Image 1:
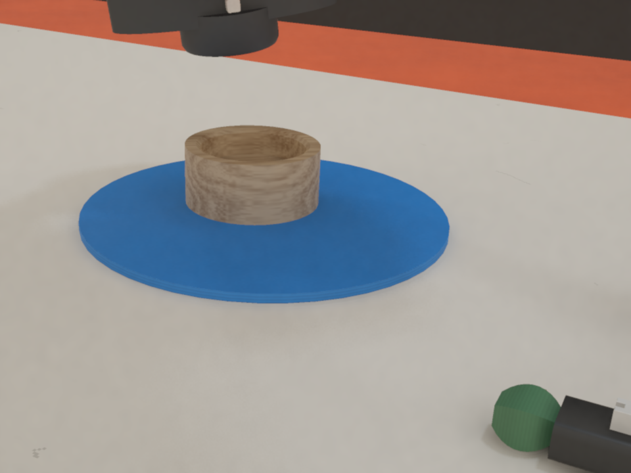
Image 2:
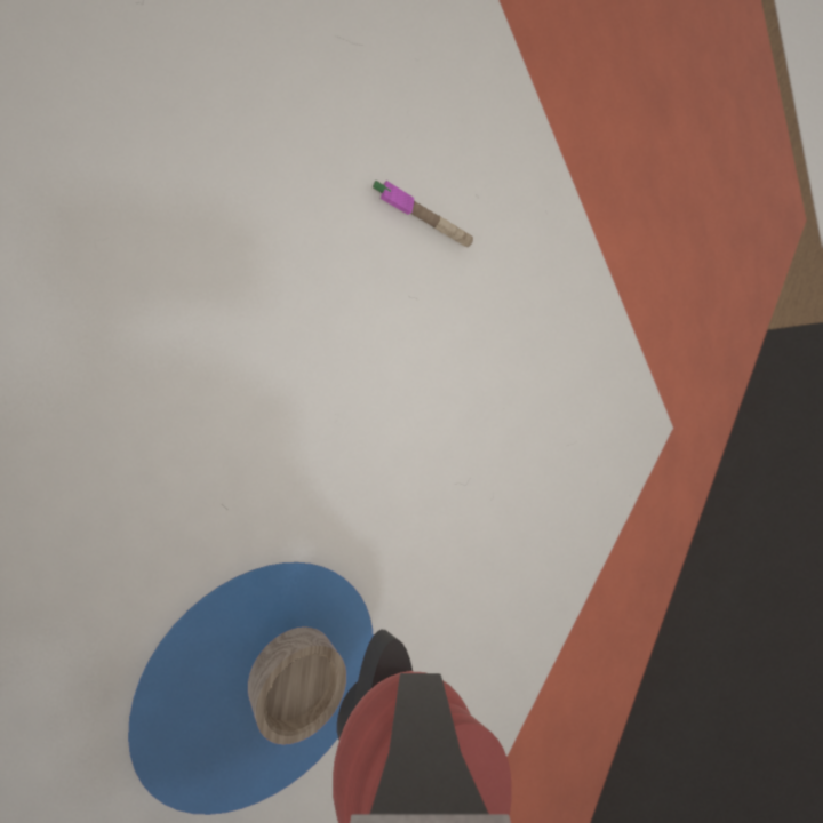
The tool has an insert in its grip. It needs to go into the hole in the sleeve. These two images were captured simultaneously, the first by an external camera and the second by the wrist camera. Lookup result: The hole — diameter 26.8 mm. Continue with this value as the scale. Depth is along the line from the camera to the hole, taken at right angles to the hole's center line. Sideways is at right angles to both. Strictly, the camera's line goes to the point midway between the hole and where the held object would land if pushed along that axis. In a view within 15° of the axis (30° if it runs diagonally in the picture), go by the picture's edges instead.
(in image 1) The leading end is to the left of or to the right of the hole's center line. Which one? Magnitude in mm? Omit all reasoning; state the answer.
5.9 mm left

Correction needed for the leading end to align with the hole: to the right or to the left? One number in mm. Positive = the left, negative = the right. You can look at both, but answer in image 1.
-5.9

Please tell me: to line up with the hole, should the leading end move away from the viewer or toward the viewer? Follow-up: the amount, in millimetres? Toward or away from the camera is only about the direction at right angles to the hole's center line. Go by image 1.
15.1 mm toward

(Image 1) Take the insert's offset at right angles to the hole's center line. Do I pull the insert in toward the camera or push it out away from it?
Pull it in toward the camera, 15.1 mm.

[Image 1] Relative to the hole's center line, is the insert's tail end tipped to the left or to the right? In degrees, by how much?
7.1° left

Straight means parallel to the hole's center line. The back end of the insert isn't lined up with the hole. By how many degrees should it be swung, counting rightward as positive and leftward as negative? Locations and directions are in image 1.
+7.1°

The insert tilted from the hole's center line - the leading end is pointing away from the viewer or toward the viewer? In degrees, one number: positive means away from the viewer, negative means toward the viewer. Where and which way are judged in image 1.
+4.7

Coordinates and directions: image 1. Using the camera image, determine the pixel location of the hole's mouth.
(253, 143)

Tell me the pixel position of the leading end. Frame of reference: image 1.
(230, 43)

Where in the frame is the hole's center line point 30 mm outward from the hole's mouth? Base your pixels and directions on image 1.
(255, 23)

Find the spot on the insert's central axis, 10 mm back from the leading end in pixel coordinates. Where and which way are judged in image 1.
(226, 4)

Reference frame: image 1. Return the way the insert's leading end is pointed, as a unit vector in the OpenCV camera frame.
[0.07, 0.88, 0.47]

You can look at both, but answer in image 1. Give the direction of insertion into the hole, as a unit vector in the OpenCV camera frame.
[-0.04, 0.92, 0.39]

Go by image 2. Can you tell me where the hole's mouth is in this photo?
(304, 693)

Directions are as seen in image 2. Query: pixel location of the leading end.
(369, 711)

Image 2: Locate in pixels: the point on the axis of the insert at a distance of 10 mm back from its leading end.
(382, 727)

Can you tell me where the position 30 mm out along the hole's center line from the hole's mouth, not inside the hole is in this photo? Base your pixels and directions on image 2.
(334, 754)

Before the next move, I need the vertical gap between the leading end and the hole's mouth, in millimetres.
22.3

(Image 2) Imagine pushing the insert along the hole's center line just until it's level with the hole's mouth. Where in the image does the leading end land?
(344, 674)

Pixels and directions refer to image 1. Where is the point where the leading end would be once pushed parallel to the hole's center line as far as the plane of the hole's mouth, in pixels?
(230, 126)
